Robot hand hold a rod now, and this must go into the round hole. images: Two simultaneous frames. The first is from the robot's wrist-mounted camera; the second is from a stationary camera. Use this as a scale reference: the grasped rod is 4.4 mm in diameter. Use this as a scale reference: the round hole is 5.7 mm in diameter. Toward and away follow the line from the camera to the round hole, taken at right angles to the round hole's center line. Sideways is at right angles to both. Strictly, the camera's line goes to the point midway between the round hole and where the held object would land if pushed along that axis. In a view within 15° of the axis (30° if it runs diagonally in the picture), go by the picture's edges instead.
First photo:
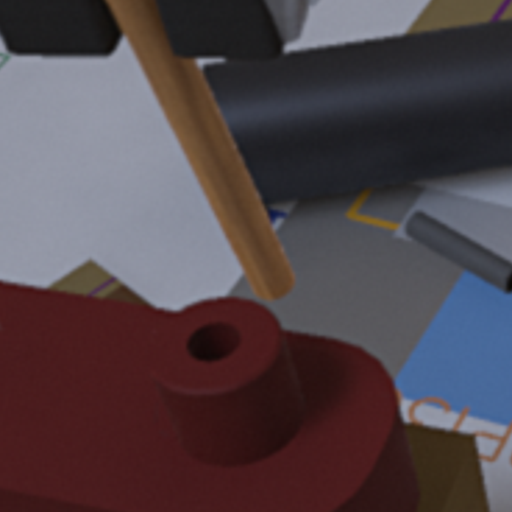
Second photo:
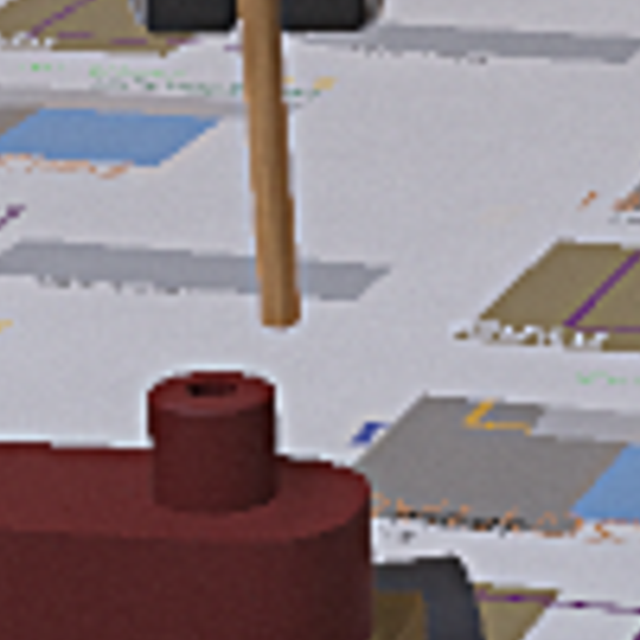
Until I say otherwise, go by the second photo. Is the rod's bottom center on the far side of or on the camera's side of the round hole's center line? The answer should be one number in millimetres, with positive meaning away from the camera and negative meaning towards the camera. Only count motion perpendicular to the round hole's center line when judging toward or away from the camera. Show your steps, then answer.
The second photo: bottom at (280, 319), round hole at (211, 389)
The first photo: bottom at (273, 282), round hole at (213, 341)
Let g be the gap along the axis, d the offset away from the second photo's camera, and s the offset to the right in the second photo
s ≈ 7.8 mm
In the second photo it looks 7.4 mm out along the axis: 0.95 g + 0.31 d = 7.4
In the first photo it looks 7.5 mm across the axis (right is positive): 0.4 d + 0.92 s = 7.5
Solving: g = 7.5 mm, d = 0.8 mm
=> 0.8
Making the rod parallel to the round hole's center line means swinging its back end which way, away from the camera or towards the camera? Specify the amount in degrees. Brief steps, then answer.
If it were straight, the rod would be seen about 73° from end-on
It's seen about 63° from end-on
Its back end leans 73 - 63 = 10° towards the camera, so its bottom points away from the camera
=> Away, 10°
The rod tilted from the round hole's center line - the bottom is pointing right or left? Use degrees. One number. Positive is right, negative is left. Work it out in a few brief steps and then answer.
Bottom at (280, 319)
30 mm back along its center line: (263, 67)
If it were straight, that would be at (272, 51)
The difference has a component of 10.3 px left
At about 9.41 px/mm, that's 10.3 / 9.41 = 1.1 mm
Its back end leans asin(1.1 / 30) = 2° that way, so its bottom points right
=> 2
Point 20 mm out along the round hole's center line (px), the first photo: (160, 196)
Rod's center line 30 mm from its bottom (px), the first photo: (174, 75)
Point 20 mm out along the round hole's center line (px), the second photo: (205, 213)
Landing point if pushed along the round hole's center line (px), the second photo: (282, 384)
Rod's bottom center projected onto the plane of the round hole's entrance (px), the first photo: (289, 333)
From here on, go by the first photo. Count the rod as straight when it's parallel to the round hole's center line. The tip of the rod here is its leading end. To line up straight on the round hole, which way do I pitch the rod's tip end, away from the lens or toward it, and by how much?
Toward the lens, 8°
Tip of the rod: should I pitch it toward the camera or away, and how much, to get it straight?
Toward, 8°
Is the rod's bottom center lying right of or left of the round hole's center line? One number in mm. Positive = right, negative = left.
7.6
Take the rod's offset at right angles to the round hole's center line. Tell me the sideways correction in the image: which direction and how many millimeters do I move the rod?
Left, 7.6 mm
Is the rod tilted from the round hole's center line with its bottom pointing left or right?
Right
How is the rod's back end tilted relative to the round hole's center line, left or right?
Left
